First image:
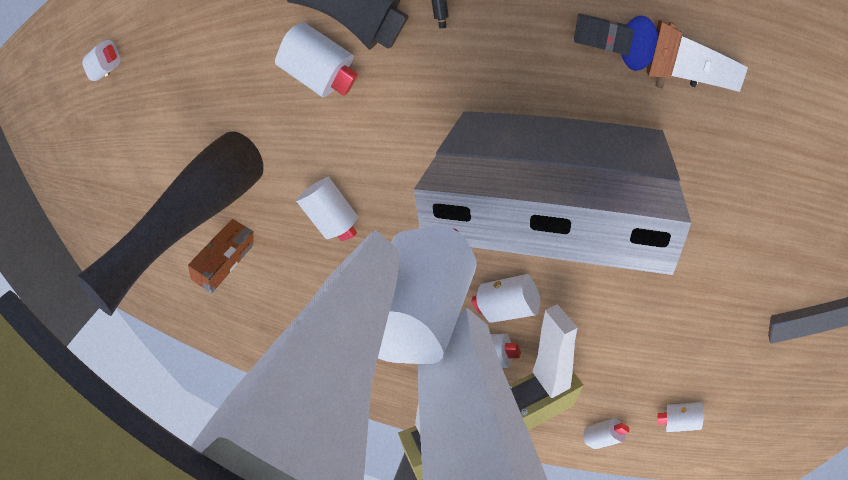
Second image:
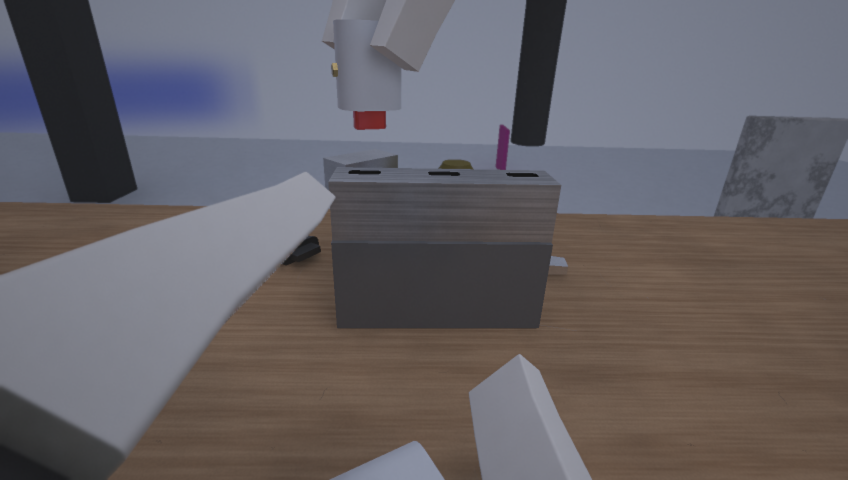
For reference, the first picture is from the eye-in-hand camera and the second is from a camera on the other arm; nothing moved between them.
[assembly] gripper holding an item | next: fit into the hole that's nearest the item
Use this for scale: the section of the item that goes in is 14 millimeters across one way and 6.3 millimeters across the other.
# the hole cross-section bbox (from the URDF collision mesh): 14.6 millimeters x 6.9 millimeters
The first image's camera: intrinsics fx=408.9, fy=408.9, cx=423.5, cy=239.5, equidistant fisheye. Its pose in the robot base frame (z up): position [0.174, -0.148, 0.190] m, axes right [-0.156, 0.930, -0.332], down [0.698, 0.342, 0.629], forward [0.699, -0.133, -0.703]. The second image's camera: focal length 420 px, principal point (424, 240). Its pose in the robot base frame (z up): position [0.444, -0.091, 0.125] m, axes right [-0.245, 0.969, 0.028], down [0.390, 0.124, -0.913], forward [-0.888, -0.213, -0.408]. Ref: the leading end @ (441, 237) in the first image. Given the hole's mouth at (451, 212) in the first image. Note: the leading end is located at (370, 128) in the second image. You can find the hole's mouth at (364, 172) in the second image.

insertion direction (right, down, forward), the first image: [0.33, -0.63, 0.70]

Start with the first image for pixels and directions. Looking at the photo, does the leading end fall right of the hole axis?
yes

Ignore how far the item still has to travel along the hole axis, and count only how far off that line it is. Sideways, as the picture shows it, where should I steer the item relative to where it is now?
Further left

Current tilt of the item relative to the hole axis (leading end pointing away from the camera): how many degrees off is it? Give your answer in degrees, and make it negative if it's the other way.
0

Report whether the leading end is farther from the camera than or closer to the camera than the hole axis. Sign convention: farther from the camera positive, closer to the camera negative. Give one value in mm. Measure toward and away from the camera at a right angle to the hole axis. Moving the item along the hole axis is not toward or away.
-4.6

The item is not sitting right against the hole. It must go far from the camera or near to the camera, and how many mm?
Far from the camera, by 4.6 mm.
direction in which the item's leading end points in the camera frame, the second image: [-0.03, 0.91, 0.41]

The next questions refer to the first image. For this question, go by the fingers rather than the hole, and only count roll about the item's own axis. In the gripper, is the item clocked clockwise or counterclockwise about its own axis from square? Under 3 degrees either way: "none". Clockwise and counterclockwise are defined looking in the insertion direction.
clockwise

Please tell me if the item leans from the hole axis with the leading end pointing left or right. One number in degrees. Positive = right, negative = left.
0

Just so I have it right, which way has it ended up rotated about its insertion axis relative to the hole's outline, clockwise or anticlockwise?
Anticlockwise
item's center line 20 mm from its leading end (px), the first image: (421, 280)
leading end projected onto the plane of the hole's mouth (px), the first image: (457, 204)
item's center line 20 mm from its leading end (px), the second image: (368, 80)
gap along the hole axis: 18.9 mm
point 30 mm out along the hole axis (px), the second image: (362, 103)
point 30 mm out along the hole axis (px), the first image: (424, 267)
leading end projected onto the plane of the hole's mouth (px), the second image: (371, 170)
